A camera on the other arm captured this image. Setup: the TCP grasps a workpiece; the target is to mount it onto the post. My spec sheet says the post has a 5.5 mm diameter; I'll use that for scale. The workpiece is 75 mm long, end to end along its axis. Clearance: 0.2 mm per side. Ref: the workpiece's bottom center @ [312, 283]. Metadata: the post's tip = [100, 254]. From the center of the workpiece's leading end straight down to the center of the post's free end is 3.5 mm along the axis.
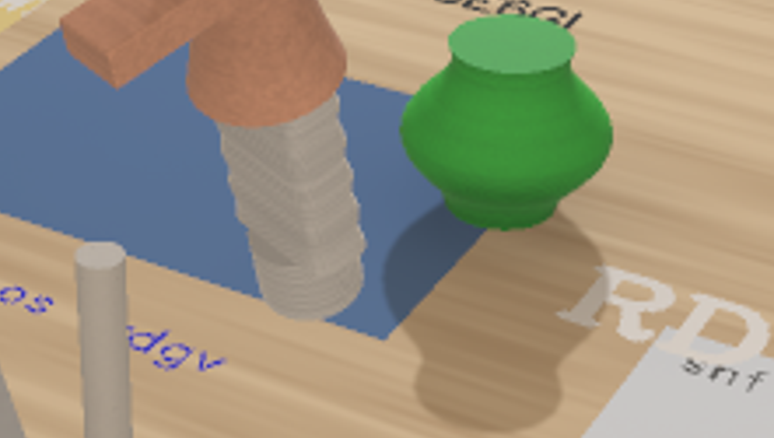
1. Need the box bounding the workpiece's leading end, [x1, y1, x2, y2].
[260, 245, 363, 322]
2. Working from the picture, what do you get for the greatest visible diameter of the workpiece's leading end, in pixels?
103
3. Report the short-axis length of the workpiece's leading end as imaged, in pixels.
75
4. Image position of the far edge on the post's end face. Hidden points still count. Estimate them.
[100, 241]
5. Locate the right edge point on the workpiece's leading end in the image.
[363, 276]
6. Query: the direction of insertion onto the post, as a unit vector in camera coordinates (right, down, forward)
[0.06, 0.84, 0.54]
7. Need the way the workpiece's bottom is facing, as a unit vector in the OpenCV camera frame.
[0.24, 0.68, 0.69]
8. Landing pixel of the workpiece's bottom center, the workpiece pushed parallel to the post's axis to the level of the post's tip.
[311, 311]
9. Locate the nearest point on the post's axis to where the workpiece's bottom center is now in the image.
[98, 227]
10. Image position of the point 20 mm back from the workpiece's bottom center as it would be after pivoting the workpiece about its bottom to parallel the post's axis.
[314, 111]
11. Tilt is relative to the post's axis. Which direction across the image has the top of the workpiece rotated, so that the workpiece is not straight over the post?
Left
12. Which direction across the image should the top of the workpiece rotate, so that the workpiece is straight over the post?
Right
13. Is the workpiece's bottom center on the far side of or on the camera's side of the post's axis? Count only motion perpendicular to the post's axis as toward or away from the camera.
Camera's side
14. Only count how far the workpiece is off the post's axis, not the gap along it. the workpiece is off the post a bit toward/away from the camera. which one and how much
toward, 11 mm
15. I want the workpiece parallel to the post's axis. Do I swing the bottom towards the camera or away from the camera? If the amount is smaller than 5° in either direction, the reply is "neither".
Towards
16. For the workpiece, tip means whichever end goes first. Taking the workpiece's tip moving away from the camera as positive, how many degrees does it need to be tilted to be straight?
-13°
